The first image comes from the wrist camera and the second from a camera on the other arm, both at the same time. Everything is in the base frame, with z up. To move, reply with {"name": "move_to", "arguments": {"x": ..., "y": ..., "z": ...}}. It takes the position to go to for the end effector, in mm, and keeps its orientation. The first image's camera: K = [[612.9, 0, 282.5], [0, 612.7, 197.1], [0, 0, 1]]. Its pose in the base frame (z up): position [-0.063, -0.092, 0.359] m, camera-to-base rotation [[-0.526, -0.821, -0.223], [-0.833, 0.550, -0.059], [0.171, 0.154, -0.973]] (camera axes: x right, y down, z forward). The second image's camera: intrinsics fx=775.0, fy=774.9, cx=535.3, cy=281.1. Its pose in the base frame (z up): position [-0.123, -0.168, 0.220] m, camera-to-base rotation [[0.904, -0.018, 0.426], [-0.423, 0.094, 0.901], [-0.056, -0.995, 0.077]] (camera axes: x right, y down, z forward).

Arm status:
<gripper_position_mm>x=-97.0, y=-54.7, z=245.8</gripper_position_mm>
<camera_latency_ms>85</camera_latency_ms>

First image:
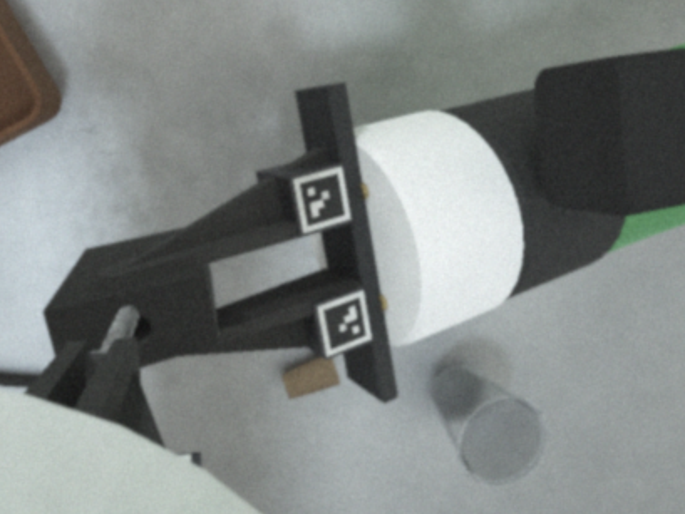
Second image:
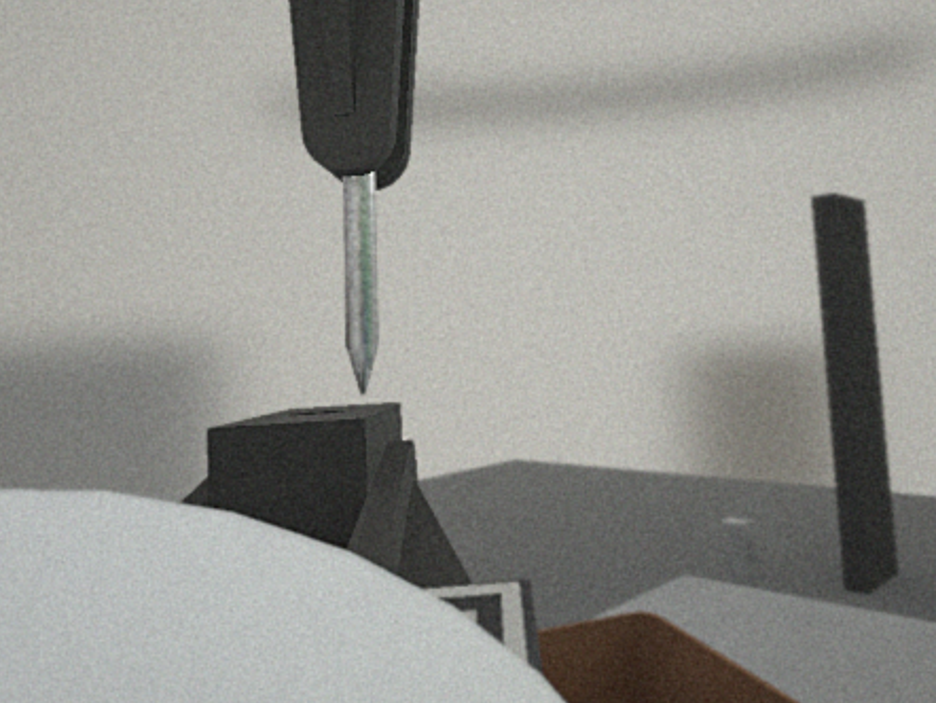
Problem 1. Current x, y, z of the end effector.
x=-97.0, y=-54.7, z=245.8
